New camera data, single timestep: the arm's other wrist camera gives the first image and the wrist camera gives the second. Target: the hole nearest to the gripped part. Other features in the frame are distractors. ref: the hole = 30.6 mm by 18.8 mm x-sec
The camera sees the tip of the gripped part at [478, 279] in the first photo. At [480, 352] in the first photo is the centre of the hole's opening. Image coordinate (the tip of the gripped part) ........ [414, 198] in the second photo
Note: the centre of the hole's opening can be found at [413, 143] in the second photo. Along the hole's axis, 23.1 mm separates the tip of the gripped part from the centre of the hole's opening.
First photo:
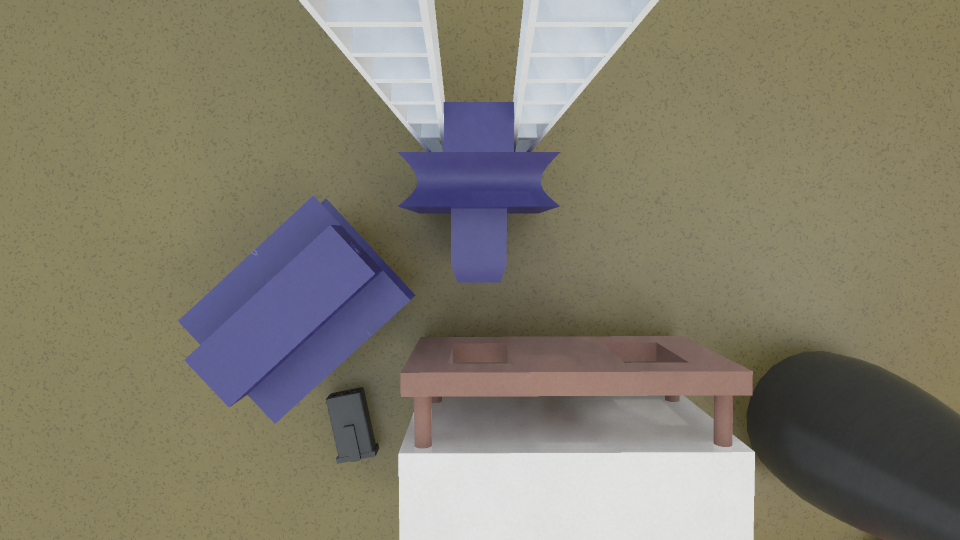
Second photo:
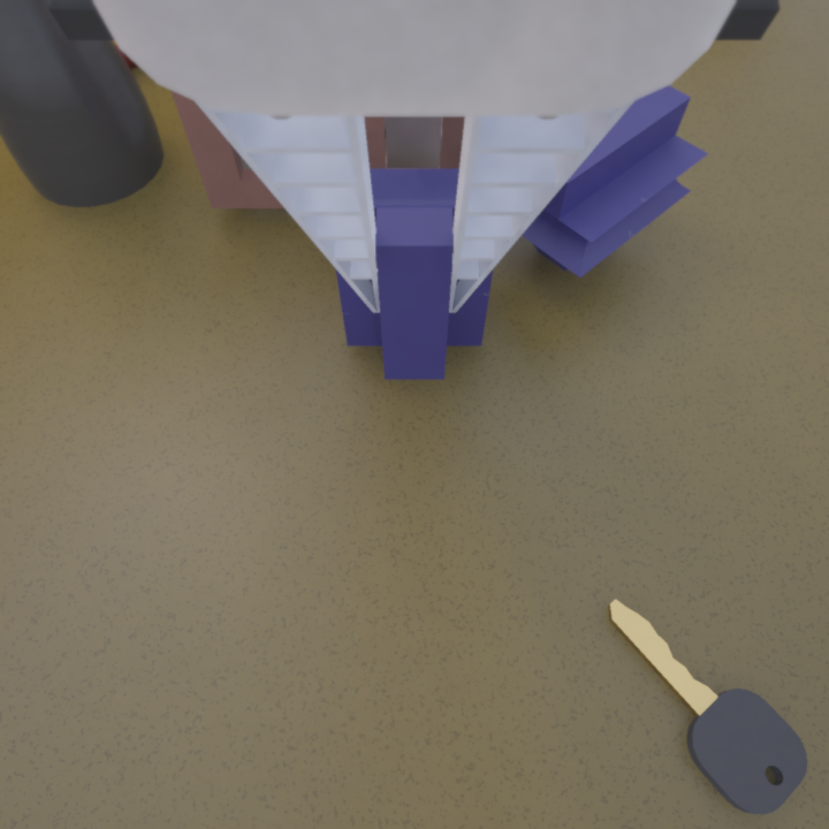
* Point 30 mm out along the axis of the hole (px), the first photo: [479, 258]
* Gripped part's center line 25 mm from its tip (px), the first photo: [478, 201]
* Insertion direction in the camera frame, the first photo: [0.00, 1.00, 0.05]
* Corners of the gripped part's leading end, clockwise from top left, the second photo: [392, 168], [436, 168], [434, 225], [394, 225]
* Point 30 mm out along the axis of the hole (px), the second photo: [413, 205]
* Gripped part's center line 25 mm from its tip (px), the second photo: [414, 256]
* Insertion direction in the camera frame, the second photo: [0.00, -0.86, 0.51]
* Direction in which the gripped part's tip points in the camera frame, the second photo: [0.00, -0.86, 0.51]
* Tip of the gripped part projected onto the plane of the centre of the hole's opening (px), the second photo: [414, 151]
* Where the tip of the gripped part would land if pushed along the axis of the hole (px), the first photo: [479, 350]

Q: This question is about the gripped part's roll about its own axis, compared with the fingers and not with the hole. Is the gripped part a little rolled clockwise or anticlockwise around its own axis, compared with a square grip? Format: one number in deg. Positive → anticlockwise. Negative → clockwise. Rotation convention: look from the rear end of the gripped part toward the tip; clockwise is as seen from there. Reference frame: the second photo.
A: 0

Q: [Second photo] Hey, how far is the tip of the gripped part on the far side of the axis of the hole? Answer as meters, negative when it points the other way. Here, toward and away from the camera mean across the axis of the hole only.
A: 0.003
